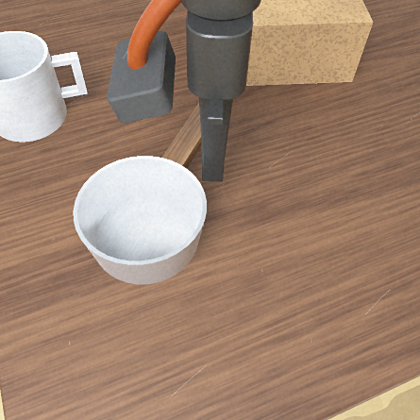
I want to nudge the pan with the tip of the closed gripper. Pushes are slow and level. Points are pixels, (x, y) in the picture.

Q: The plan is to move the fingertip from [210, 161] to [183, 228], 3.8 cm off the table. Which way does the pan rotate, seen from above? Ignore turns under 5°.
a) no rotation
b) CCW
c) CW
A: c
